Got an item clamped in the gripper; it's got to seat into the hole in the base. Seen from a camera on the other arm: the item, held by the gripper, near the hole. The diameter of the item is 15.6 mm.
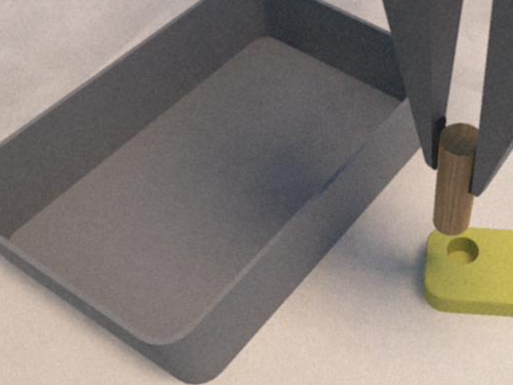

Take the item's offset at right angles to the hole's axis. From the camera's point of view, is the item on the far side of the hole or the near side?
The near side

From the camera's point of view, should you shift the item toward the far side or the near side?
The far side

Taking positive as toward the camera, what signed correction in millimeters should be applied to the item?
-12.2 mm

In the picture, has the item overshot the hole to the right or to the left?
It has overshot to the left.

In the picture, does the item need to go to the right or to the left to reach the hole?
It needs to go to the right.
